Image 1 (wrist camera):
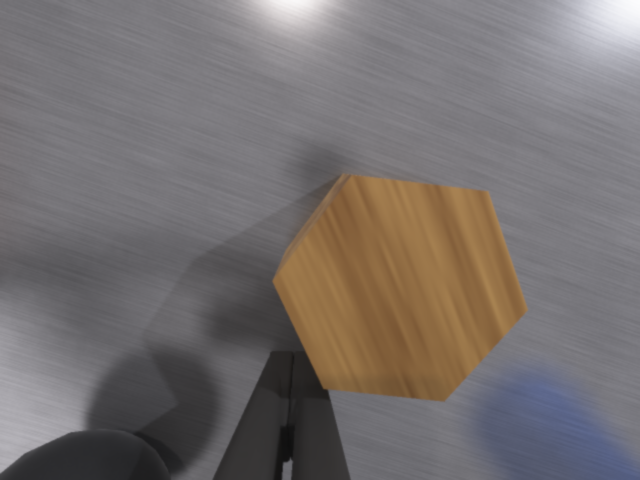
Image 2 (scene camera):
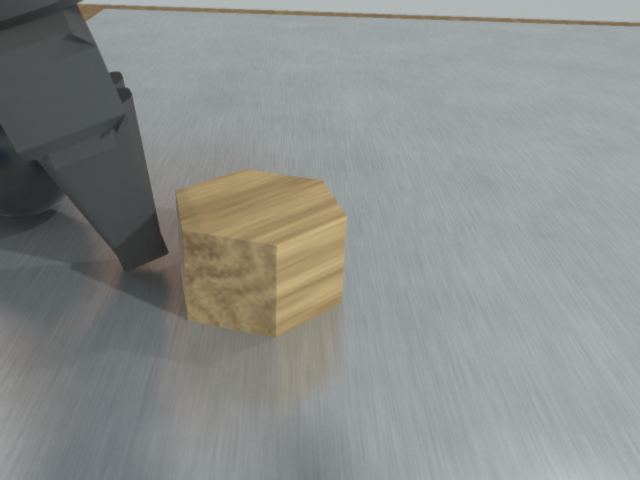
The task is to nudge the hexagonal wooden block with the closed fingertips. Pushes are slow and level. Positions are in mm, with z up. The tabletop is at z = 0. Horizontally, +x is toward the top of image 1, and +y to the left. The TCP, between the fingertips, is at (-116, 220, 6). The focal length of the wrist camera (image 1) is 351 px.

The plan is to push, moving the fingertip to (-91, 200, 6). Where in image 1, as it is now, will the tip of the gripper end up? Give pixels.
(350, 303)

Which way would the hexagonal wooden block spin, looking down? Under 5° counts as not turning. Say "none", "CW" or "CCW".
none

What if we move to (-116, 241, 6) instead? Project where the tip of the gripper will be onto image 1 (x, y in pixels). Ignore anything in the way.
(237, 370)

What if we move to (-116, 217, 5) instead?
(301, 366)

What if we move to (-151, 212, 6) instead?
(316, 451)
